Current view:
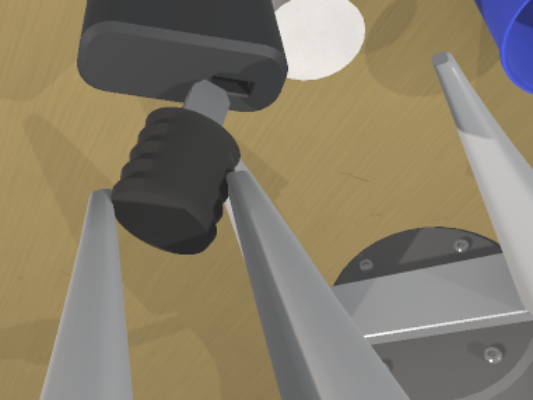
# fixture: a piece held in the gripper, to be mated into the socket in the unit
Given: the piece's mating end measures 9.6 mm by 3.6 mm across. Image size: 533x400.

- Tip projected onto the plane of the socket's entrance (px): (212, 82)
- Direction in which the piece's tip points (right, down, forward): [0.33, -0.65, 0.68]
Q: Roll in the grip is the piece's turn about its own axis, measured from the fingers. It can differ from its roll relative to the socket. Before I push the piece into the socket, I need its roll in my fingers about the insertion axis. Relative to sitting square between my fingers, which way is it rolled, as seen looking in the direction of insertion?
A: Clockwise
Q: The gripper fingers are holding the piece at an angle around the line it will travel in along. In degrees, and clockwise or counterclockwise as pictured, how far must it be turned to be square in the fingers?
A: 28 degrees, counterclockwise
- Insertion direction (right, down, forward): [0.04, -0.64, 0.77]
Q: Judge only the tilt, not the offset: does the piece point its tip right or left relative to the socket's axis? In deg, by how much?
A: Right, 17°
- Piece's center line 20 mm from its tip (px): (191, 144)
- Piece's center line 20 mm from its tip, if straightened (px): (218, 143)
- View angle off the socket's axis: 37°
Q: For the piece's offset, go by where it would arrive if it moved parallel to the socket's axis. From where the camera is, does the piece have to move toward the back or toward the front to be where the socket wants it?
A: back
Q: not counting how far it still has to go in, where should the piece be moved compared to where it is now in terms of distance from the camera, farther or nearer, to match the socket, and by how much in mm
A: farther, 1.9 mm
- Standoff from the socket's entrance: 1.9 mm
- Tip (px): (213, 87)
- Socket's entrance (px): (231, 86)
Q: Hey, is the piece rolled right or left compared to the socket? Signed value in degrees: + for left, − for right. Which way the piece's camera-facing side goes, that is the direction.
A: -14
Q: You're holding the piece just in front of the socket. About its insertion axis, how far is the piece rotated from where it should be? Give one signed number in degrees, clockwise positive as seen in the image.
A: +14°
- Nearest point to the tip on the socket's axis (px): (231, 91)
